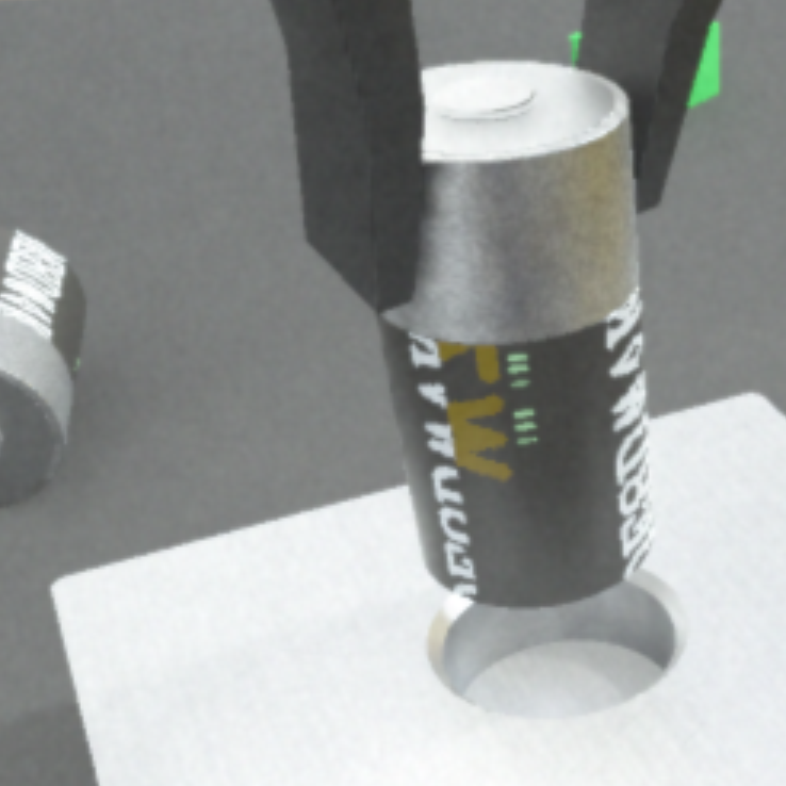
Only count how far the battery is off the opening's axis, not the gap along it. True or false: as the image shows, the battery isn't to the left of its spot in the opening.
False
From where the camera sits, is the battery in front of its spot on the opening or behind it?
behind
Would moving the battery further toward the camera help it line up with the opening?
Yes
